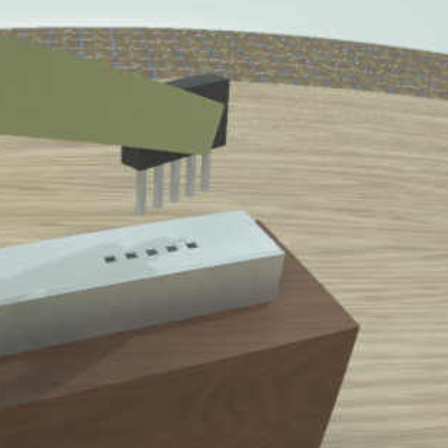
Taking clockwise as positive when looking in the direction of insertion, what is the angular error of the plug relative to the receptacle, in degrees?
-21°

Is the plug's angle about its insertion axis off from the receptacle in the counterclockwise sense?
Yes.

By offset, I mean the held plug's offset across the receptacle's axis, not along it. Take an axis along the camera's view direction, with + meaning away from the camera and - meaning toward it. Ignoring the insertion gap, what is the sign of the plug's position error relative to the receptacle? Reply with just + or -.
+

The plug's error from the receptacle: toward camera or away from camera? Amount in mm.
Away from camera, 3 mm.

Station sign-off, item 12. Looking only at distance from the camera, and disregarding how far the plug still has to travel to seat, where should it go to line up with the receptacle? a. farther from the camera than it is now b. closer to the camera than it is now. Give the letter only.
b

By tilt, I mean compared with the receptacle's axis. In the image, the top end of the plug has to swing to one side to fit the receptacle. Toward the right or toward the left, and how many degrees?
Toward the right, 2°

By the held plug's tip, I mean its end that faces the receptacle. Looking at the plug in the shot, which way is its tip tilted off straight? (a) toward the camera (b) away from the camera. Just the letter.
a

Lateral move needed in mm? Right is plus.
-4 mm

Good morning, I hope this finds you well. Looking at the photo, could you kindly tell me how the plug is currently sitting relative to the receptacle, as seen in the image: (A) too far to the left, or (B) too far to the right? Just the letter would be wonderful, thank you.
B

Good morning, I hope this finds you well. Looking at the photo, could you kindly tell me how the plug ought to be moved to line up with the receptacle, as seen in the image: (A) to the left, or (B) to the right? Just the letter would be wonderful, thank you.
A
